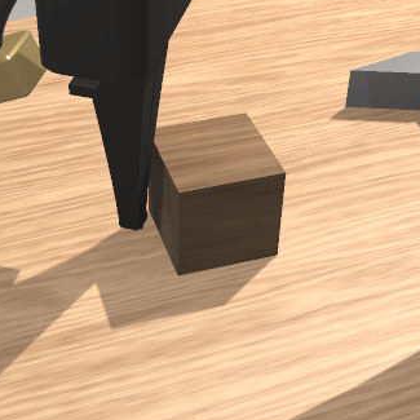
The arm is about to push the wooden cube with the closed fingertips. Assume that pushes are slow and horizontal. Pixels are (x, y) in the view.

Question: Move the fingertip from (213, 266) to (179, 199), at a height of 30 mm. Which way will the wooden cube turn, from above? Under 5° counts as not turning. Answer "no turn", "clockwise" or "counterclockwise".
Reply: clockwise
